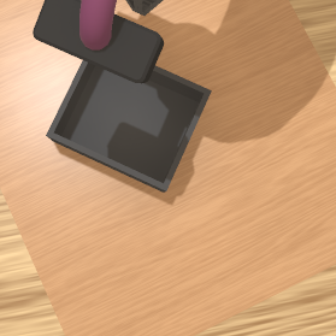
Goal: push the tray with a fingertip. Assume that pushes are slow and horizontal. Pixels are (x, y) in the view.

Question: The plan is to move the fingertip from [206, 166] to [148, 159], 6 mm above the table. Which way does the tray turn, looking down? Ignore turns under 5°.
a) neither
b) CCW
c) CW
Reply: c
